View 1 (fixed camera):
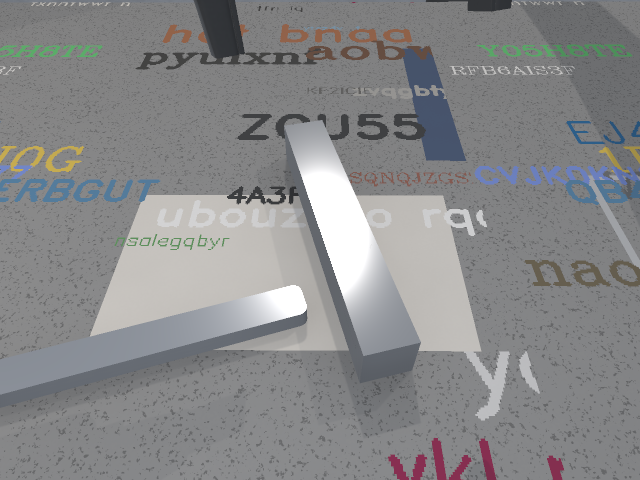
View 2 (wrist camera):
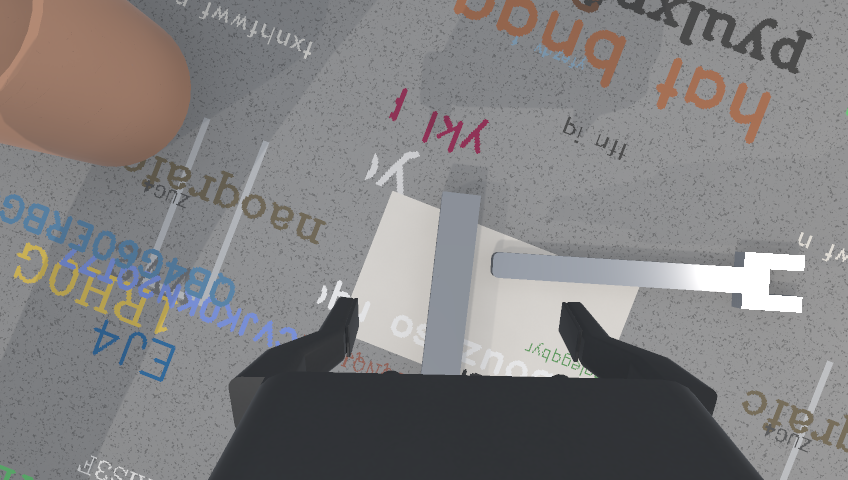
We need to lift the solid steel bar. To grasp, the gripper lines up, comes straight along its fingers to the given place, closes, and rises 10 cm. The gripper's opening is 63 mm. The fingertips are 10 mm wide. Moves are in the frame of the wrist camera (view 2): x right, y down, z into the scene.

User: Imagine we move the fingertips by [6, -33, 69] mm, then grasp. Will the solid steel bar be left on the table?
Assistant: Yes.

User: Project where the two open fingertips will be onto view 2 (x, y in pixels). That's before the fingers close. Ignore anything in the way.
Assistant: [393, 216] and [528, 219]

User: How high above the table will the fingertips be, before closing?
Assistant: 26 mm
